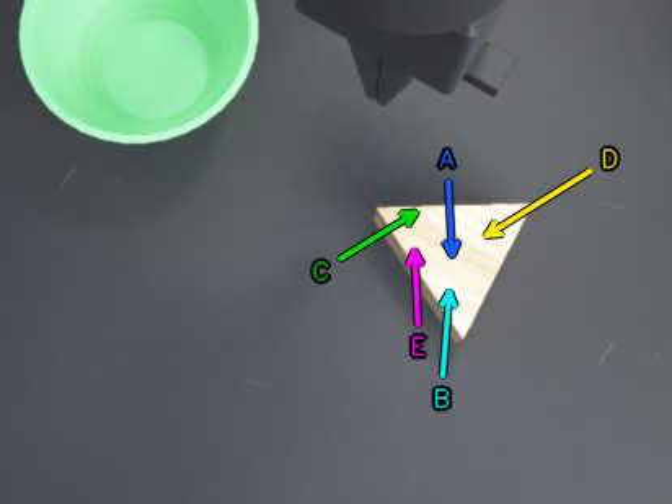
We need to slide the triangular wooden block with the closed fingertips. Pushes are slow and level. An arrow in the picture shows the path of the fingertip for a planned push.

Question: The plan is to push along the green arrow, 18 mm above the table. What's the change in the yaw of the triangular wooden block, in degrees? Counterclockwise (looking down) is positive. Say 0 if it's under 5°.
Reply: -28

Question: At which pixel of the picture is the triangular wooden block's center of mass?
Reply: (453, 254)

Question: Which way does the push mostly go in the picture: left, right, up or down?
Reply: right

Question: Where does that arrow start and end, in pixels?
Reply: From (340, 258) to (415, 212)
